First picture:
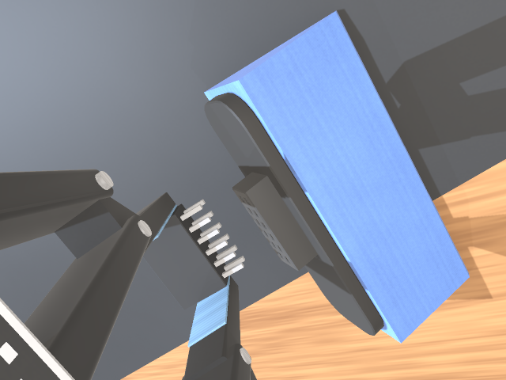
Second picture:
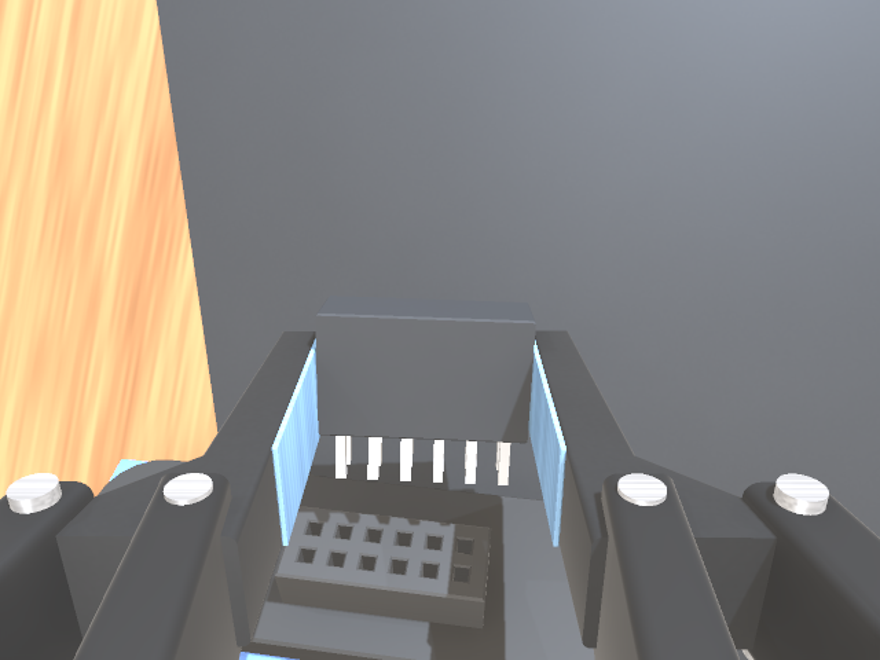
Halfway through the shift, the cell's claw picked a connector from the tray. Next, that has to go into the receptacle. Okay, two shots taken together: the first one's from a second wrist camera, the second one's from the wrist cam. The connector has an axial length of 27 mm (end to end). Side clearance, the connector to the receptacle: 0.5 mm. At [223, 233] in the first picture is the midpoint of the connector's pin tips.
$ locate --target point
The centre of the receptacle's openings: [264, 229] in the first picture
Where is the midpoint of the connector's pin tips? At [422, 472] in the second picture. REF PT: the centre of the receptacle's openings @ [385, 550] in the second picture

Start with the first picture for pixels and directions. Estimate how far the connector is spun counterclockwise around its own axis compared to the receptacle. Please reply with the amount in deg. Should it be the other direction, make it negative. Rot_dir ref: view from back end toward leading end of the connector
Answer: 6

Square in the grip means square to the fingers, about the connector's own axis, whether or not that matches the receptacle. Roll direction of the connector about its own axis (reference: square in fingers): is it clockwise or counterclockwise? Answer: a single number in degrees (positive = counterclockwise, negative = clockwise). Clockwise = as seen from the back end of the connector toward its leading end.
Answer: -1

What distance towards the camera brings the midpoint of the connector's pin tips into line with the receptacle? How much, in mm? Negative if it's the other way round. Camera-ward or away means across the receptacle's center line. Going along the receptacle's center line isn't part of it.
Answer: 5.5

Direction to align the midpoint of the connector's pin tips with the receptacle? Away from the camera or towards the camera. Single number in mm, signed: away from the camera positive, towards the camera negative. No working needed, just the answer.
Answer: -5.5

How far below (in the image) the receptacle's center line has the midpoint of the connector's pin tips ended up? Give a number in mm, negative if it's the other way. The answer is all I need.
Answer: -7.8

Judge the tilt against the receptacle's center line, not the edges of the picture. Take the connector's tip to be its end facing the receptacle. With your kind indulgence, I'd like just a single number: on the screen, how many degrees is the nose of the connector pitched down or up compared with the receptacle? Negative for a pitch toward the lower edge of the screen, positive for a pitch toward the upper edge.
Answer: -8°

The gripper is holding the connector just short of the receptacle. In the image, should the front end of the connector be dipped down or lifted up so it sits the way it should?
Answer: up

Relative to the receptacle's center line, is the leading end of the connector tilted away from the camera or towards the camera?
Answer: Towards

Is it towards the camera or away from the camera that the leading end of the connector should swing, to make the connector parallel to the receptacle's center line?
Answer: Away

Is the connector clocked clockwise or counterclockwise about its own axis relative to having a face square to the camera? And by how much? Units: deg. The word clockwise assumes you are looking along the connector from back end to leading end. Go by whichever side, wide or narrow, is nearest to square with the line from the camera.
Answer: Clockwise, 16°

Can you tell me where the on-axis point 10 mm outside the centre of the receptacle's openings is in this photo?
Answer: [241, 248]

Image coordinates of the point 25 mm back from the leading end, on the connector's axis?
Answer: [166, 266]

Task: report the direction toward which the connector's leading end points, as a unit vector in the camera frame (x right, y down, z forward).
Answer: [0.83, -0.50, -0.23]

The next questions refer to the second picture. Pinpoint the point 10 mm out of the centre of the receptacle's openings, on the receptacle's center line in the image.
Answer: [381, 515]

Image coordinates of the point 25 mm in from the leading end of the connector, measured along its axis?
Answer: [426, 322]

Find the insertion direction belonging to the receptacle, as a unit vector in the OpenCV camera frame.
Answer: [0.01, 0.73, 0.68]

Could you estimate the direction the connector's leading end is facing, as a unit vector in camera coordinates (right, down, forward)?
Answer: [-0.03, 0.96, 0.29]

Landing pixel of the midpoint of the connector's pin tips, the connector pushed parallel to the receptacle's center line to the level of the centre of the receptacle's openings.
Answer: [423, 511]

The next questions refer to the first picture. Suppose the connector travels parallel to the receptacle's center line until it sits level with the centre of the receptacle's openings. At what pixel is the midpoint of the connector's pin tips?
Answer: [248, 213]
